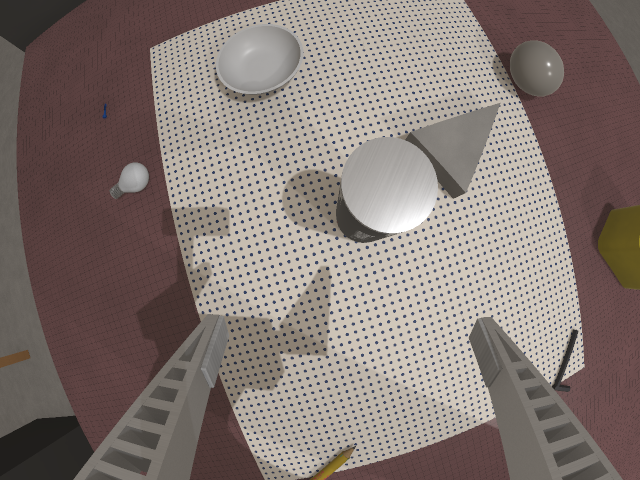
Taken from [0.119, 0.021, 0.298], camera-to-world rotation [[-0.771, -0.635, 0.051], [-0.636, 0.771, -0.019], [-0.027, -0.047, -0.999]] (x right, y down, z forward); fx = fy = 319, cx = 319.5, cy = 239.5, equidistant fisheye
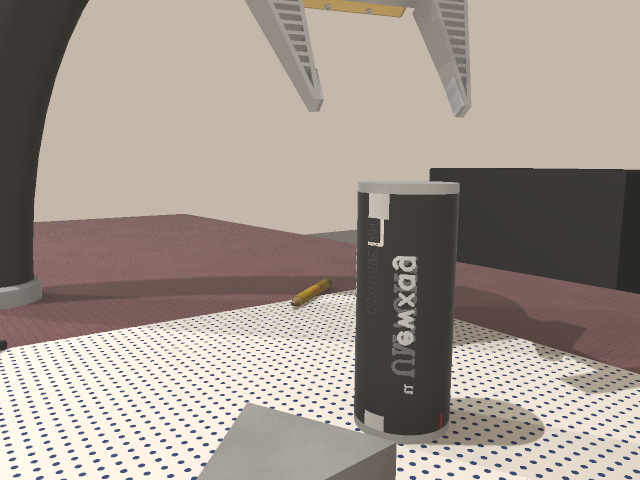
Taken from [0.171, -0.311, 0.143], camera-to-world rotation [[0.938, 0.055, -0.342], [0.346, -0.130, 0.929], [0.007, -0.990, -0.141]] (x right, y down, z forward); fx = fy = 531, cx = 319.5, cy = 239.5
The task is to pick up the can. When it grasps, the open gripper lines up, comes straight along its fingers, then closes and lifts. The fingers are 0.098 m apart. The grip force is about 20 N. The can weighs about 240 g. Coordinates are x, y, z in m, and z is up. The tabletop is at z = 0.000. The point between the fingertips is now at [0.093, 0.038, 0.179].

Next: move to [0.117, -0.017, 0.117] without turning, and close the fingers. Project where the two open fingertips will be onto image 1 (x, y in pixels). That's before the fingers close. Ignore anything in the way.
[287, 203] and [452, 208]

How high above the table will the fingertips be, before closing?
0.117 m

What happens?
It's held firmly, and lifts cleanly.

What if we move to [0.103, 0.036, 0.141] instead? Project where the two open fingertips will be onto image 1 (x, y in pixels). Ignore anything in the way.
[236, 295] and [430, 299]

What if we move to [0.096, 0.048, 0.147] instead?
[230, 323] and [428, 328]
